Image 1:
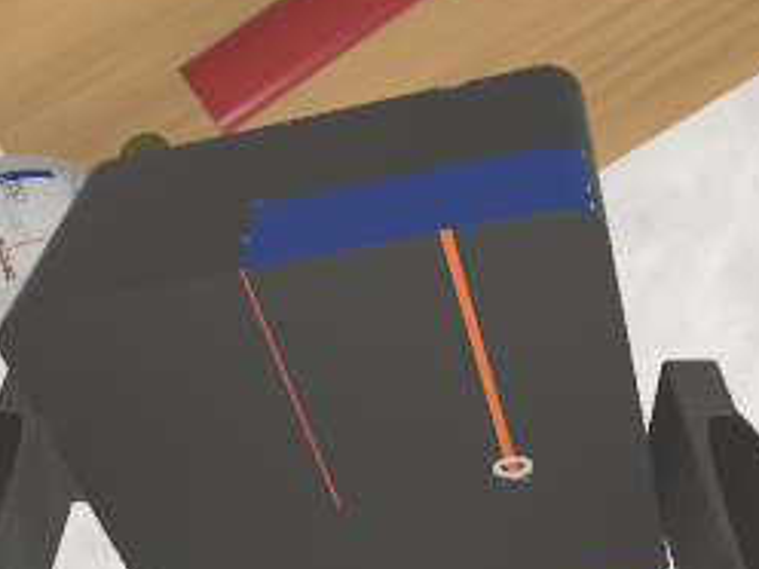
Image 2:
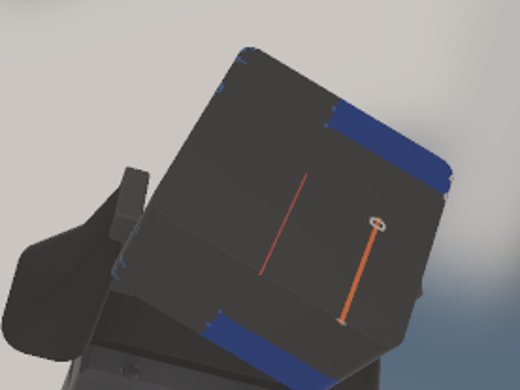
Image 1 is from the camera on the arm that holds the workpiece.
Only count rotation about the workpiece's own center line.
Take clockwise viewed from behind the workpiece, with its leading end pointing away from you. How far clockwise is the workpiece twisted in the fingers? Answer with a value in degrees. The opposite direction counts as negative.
-16
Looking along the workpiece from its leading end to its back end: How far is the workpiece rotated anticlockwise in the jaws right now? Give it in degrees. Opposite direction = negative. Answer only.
-16
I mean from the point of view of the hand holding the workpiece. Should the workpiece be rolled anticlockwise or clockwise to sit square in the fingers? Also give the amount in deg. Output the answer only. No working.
16° clockwise
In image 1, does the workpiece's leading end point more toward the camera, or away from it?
Away
